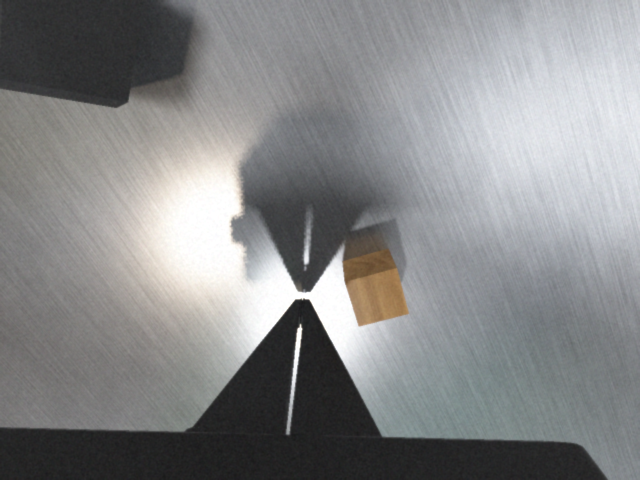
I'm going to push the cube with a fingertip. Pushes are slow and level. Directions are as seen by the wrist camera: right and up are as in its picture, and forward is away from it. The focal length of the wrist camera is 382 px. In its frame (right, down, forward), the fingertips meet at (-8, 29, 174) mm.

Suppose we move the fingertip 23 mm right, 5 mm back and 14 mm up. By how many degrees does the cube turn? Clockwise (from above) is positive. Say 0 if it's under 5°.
25

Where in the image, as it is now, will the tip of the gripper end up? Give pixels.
(353, 274)

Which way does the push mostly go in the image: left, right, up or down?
right

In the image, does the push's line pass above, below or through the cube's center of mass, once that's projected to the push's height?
Above it
